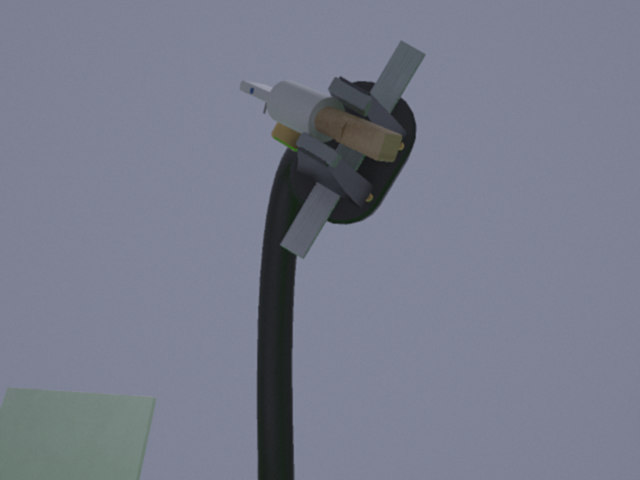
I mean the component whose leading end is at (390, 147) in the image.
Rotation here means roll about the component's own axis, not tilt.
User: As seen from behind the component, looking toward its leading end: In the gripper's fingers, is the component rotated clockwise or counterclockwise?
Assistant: clockwise
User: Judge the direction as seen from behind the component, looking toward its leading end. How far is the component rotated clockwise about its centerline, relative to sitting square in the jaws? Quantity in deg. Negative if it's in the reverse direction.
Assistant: 19
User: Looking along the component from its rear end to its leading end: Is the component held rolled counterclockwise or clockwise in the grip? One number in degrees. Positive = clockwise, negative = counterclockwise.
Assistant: 19
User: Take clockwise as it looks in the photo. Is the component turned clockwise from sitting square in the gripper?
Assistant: no
